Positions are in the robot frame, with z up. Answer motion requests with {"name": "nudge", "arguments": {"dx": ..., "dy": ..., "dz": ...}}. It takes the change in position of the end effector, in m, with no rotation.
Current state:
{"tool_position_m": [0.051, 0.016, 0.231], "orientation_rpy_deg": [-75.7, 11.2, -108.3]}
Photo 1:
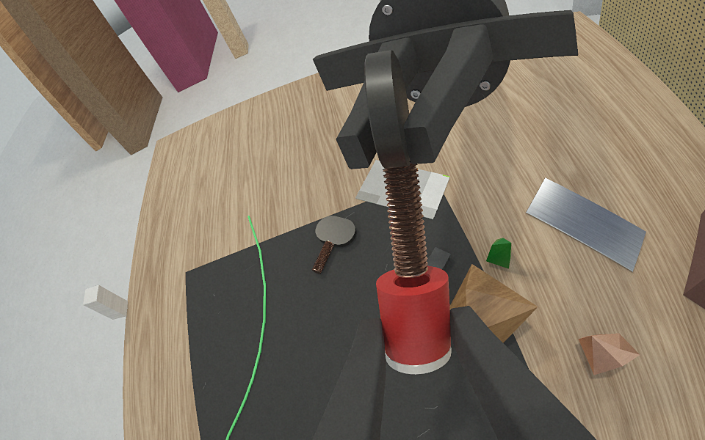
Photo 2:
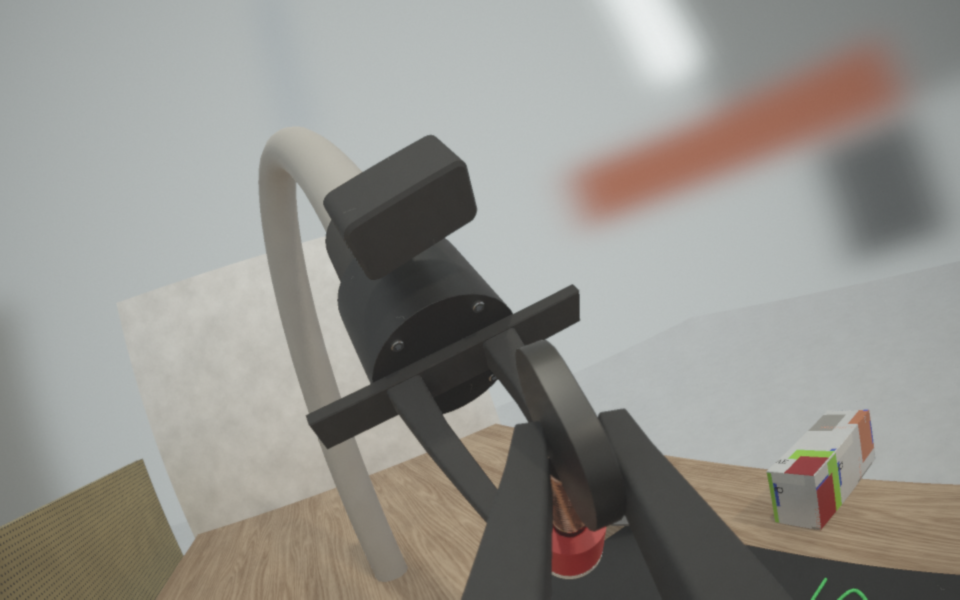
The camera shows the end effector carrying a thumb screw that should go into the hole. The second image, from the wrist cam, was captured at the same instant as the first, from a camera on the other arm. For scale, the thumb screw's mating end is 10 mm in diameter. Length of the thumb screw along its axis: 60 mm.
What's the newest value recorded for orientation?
[-75.7, 11.2, -108.3]

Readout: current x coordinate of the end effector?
0.051 m
